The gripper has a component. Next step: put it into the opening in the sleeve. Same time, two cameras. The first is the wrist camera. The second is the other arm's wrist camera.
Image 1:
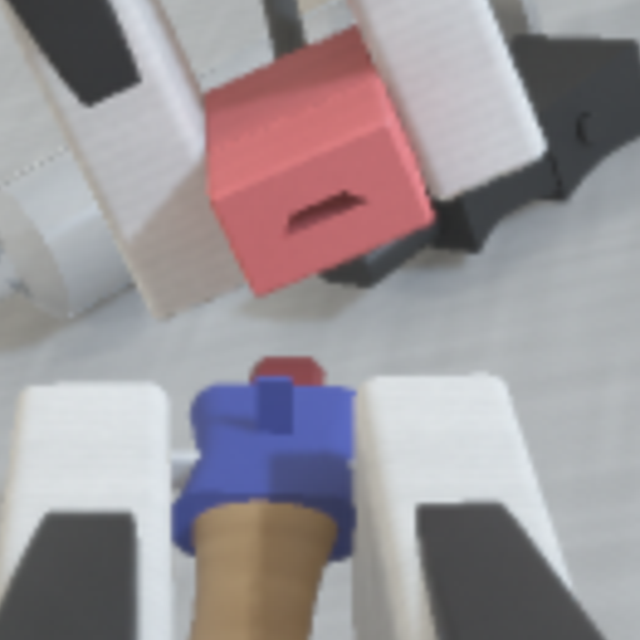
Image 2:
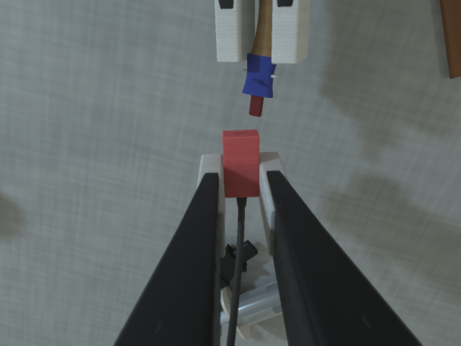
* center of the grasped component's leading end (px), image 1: (289, 360)
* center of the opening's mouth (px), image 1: (321, 211)
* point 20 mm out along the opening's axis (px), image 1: (342, 326)
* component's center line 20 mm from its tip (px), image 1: (267, 514)
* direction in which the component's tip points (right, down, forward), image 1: [0.12, -0.51, 0.85]
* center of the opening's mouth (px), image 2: (240, 133)
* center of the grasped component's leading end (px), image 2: (254, 116)
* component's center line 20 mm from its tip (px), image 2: (262, 60)
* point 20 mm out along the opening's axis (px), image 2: (239, 76)
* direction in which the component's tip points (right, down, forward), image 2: [-0.10, 0.91, 0.40]
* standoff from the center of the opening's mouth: 4 mm
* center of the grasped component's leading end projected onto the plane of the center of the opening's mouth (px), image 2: (254, 126)
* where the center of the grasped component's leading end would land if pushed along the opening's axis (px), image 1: (286, 337)
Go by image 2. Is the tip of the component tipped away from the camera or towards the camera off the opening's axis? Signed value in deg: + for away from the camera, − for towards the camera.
-1
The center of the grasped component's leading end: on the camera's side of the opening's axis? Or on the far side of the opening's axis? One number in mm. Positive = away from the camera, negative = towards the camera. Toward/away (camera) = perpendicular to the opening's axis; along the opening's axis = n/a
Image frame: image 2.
7
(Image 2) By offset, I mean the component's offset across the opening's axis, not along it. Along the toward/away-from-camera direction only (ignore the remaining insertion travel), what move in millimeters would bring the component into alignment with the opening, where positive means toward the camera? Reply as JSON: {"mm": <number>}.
{"mm": 7}
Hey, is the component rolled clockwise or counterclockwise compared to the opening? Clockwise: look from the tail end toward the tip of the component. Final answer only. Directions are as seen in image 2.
clockwise
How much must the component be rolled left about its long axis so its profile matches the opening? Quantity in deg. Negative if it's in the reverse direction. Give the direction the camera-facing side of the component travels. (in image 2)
-23
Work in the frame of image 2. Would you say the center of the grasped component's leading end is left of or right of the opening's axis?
right
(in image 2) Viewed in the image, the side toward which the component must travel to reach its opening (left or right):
Left
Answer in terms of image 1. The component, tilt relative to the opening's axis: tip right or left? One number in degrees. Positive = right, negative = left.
7
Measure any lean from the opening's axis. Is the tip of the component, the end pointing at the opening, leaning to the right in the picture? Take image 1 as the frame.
Yes
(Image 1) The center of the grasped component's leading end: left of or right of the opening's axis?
left
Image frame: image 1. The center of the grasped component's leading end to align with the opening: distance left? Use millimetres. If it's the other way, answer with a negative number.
-4
